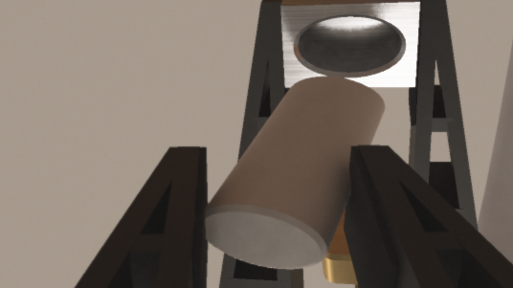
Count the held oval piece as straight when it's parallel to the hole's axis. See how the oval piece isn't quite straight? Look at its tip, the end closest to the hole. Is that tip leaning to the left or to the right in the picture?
Right

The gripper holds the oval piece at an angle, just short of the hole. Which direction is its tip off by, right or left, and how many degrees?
Right, 10 degrees

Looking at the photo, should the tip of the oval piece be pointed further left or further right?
It should be pointed further left.

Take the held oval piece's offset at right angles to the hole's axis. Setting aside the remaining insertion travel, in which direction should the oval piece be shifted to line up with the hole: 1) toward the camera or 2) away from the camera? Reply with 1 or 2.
1

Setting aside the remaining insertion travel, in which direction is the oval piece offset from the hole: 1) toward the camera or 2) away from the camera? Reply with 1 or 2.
2

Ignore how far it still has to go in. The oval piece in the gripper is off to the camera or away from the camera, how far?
Away from the camera, 4.5 mm.

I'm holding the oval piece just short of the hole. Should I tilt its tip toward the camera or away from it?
Toward the camera.

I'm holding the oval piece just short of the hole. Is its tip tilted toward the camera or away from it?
Away from the camera.

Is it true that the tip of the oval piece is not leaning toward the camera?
Yes

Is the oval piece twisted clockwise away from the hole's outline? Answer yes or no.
Yes

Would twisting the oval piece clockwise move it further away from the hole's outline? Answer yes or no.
Yes

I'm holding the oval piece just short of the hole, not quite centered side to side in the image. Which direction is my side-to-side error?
Leftward.

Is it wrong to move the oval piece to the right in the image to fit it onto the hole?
No
